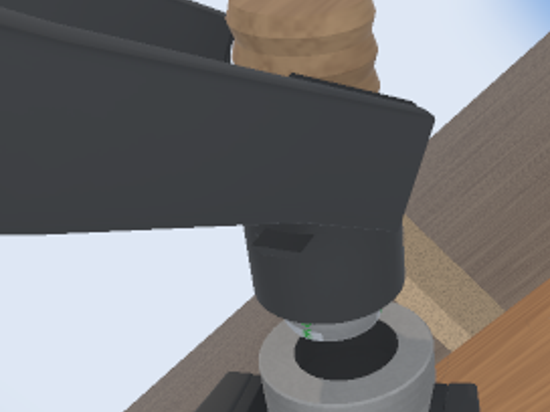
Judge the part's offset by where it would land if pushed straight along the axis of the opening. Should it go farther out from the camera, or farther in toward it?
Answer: Farther in toward the camera, 3.9 mm.
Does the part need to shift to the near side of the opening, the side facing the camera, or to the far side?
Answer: near
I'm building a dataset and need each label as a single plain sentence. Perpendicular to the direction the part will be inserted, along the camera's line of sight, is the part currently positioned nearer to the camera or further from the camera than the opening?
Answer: It is positioned further from the camera.
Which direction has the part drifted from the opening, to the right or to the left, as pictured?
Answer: It has drifted to the left.
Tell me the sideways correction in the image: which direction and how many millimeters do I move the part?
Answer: Right, 1.3 mm
